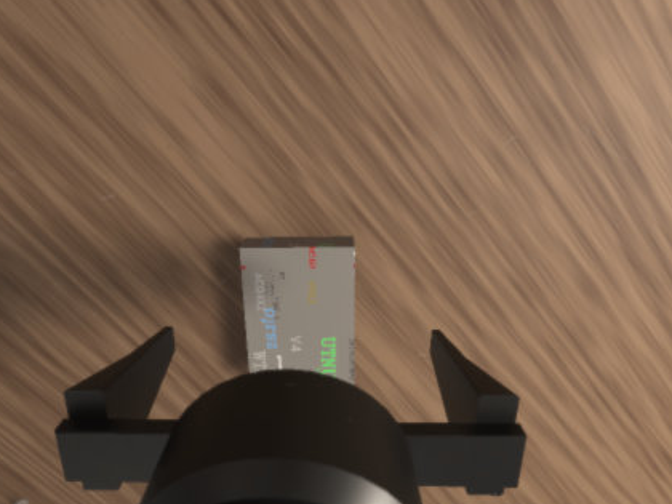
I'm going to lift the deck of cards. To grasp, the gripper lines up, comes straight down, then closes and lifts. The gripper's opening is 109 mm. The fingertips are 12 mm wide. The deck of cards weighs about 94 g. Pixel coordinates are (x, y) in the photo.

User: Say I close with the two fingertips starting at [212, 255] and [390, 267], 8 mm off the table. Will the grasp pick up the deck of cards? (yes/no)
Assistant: yes
